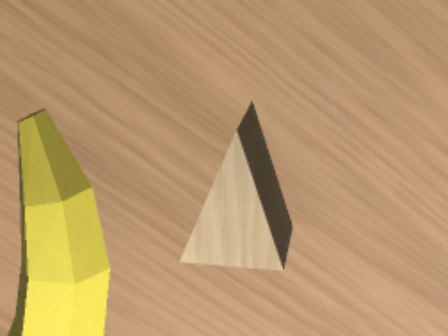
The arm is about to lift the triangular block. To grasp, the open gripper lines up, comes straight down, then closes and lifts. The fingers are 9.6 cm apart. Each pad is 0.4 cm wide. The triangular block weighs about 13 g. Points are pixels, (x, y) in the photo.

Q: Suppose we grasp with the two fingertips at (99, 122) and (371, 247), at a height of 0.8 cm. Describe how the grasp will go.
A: It's held firmly, and lifts cleanly.
